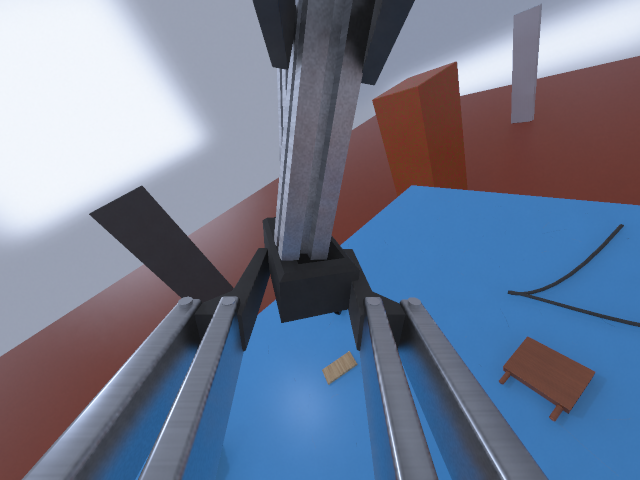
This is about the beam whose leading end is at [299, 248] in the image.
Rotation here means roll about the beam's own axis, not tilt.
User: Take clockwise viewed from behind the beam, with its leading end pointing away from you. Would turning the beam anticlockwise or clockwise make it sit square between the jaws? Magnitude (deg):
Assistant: Clockwise, 21°
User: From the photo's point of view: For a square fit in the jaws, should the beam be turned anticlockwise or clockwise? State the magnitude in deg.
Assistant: Clockwise, 21°
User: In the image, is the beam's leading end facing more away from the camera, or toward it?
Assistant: Away
